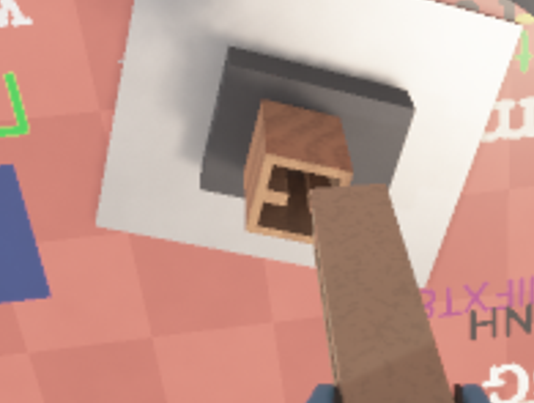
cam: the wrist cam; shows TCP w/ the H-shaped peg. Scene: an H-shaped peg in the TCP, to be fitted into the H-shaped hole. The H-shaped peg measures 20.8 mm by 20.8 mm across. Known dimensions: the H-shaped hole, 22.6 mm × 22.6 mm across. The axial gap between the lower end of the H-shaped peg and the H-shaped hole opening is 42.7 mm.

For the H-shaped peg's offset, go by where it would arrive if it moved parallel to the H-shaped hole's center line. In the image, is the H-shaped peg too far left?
No
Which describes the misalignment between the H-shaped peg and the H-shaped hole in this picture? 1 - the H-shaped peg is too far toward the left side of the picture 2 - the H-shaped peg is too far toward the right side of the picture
2
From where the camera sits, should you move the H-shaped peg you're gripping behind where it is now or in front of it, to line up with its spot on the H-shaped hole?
Behind
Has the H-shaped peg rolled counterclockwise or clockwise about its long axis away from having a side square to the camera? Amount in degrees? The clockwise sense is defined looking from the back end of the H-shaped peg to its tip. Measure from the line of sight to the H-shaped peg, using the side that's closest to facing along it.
clockwise, 9.1°
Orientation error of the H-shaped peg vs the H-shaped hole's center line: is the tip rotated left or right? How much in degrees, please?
left, 0.3°
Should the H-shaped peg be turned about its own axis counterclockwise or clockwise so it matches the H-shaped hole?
clockwise
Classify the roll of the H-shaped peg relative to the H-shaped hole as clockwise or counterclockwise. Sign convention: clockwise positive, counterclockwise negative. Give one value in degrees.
-17.9
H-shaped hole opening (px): [299, 202]
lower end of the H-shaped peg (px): [349, 219]
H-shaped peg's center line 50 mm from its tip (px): [372, 321]
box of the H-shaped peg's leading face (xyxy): [309, 183, 386, 254]
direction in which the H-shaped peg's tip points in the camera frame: [-0.15, -0.52, 0.84]
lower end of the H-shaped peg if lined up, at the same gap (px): [307, 272]
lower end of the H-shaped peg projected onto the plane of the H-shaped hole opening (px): [335, 154]
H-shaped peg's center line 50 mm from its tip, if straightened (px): [371, 321]
